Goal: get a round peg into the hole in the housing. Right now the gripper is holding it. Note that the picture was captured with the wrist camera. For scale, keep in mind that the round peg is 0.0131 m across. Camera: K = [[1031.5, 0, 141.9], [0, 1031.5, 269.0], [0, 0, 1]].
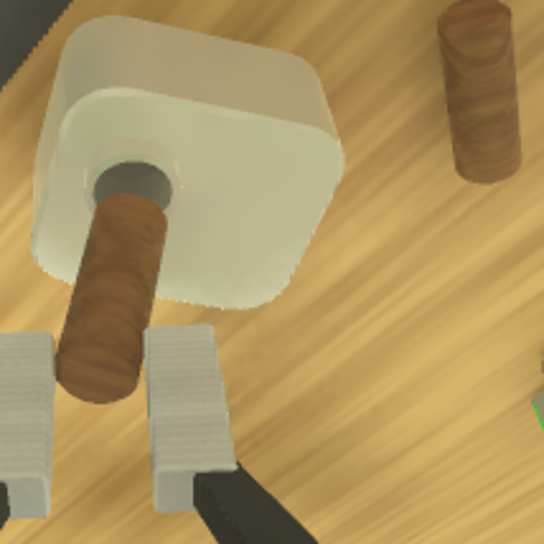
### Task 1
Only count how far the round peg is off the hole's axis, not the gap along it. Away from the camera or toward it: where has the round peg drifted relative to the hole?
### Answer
Away from it
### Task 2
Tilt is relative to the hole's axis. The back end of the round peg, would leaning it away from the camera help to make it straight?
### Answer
No
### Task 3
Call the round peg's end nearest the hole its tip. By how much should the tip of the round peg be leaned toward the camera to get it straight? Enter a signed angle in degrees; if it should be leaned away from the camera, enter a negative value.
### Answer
-2°
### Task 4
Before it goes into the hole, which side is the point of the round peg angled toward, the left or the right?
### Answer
It's angled toward the right.
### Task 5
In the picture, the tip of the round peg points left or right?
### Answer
right
